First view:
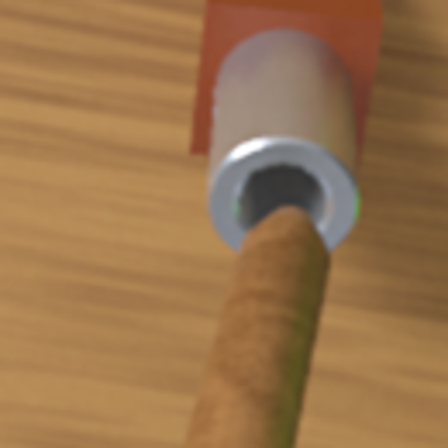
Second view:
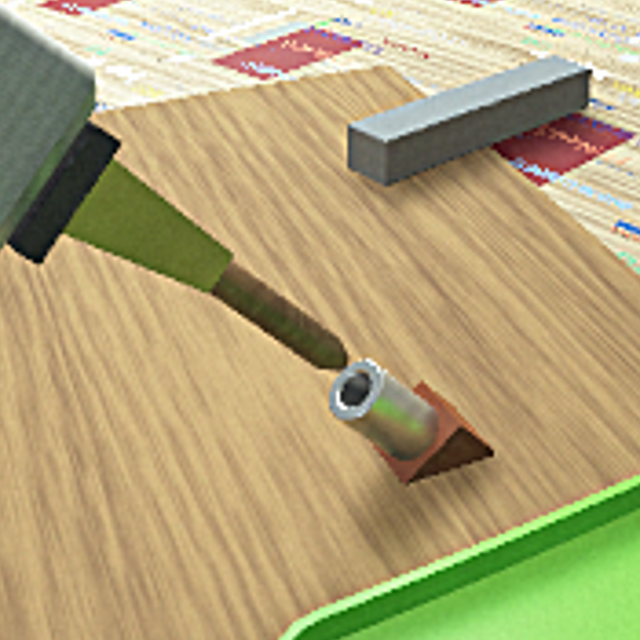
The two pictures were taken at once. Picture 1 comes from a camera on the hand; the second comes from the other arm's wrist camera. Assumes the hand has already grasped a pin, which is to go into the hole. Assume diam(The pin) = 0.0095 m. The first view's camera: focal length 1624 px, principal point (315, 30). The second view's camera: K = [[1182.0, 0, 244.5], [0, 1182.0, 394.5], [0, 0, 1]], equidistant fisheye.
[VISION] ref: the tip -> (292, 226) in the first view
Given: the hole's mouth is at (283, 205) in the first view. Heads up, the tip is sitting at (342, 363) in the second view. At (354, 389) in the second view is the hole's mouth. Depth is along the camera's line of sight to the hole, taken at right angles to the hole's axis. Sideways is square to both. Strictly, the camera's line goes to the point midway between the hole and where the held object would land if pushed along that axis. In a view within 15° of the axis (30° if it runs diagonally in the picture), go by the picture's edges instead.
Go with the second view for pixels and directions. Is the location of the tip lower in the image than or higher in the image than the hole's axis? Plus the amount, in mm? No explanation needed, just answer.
higher, 3.6 mm

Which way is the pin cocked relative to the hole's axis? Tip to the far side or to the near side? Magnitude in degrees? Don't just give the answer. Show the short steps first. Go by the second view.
If it were straight, the pin would be seen about 49° from end-on
It's seen about 56° from end-on
Its rear end leans 56 - 49 = 7° to the far side, so its tip points to the near side
Answer: near side, 7°
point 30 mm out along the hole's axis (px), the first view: (281, 380)
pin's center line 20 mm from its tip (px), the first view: (263, 347)
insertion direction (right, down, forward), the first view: [-0.01, -0.46, 0.89]
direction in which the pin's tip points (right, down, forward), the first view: [0.13, -0.47, 0.87]
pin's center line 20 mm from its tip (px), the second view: (285, 322)
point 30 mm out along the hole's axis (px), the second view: (278, 335)
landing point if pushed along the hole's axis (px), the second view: (365, 380)
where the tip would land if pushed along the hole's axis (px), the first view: (292, 177)

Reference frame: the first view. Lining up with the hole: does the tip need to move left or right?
left

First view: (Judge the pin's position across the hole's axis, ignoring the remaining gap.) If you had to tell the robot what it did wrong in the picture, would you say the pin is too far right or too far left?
I'd say it's too far right.

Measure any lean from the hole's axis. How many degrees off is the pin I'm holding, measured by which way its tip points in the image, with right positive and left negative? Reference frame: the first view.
8°

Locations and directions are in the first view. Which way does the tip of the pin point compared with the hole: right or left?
Right
